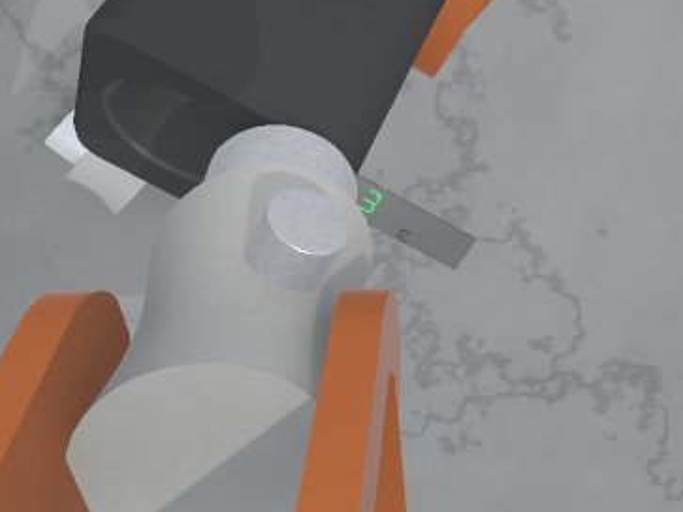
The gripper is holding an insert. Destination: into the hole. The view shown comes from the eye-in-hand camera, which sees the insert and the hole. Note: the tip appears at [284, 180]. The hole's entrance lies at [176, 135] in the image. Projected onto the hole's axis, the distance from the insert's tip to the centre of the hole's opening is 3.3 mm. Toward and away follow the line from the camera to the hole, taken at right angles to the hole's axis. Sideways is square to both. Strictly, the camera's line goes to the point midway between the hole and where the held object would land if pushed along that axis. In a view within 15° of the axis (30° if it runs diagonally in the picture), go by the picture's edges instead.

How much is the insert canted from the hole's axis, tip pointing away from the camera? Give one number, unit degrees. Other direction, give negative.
+22
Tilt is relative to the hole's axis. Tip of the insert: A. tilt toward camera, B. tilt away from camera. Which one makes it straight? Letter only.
A
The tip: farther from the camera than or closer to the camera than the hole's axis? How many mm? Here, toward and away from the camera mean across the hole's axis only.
10 mm closer
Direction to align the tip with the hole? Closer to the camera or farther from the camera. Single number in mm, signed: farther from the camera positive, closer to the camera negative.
+10
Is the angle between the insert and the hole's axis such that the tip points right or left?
Left
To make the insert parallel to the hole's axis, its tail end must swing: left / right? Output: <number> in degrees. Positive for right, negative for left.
-8
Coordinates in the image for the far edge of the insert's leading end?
[259, 224]
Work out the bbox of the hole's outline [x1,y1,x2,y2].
[105, 83, 247, 183]
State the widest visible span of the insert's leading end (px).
142
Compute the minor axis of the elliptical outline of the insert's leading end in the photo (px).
104
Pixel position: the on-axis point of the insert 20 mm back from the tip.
[247, 313]
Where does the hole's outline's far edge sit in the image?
[162, 165]
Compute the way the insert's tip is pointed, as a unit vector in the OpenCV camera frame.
[0.00, -0.58, 0.82]
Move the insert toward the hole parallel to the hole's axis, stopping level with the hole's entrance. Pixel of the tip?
[297, 158]
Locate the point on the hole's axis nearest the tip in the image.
[163, 156]
